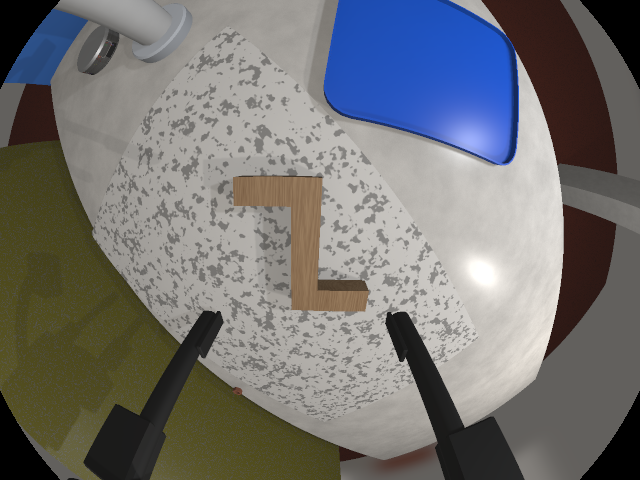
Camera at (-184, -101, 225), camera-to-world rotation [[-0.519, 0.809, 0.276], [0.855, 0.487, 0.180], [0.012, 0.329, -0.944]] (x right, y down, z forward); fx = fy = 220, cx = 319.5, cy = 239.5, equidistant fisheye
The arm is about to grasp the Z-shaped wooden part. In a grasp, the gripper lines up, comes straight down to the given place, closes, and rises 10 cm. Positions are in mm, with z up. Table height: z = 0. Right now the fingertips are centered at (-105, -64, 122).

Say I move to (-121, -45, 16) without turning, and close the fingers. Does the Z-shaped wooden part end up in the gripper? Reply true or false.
true

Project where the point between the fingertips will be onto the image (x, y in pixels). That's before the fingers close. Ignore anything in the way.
(332, 249)

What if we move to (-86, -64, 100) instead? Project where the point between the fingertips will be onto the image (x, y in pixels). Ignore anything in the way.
(290, 318)

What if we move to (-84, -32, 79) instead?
(326, 319)

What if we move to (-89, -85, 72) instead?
(273, 282)

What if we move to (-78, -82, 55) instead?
(275, 283)
